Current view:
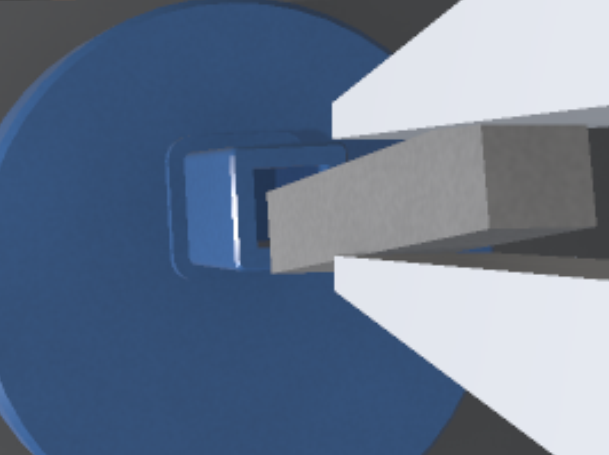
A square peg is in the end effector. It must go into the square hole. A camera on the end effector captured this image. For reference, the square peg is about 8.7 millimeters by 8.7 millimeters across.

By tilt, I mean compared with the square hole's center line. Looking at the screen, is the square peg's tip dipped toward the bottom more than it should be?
Yes

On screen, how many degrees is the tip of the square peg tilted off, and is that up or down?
7°, down

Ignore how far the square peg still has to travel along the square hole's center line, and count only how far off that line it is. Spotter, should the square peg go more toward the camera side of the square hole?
No

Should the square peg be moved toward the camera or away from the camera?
away from the camera

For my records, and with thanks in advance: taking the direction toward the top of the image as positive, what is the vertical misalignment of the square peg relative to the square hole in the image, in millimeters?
-3 mm

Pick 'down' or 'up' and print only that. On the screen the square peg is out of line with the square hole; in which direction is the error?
down

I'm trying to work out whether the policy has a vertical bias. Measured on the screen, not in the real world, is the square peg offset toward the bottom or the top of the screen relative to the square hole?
Bottom
